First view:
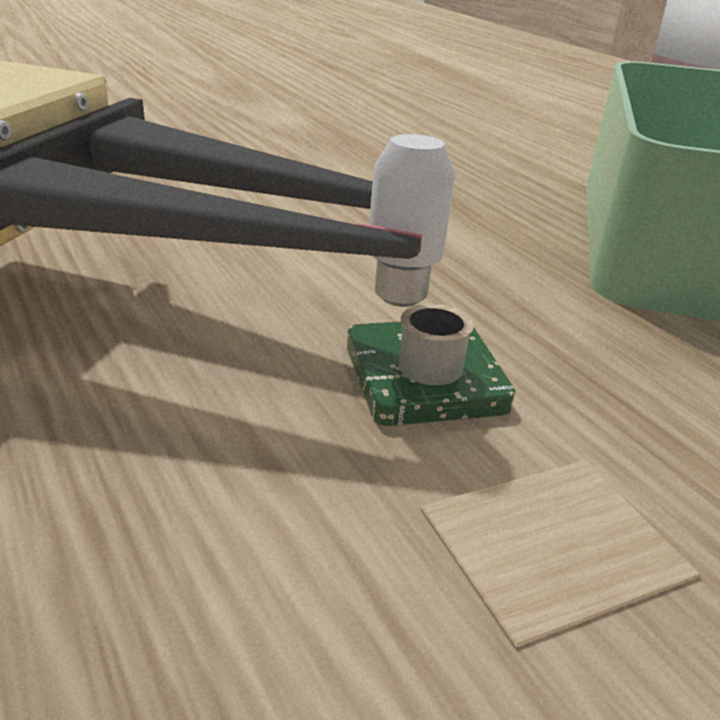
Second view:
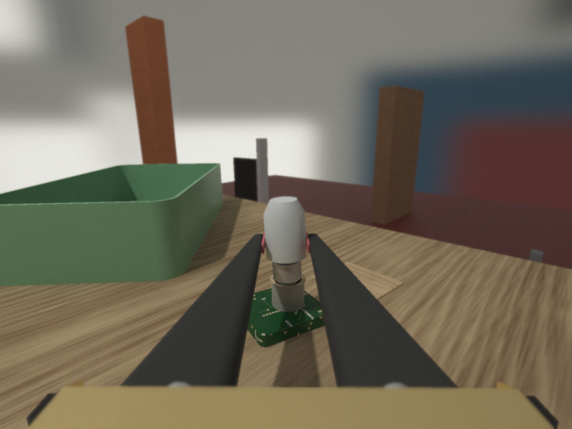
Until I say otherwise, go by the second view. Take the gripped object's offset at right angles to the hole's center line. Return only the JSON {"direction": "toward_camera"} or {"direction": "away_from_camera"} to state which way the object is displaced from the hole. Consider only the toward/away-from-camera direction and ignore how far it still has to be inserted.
{"direction": "toward_camera"}
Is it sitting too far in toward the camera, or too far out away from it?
Too far in toward the camera
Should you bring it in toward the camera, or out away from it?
Out away from it
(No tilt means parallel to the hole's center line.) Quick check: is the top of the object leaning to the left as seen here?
Yes.
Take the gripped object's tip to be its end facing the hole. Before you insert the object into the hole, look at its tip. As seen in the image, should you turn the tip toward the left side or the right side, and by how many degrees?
The left side, 2 degrees
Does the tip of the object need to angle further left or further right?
Further left
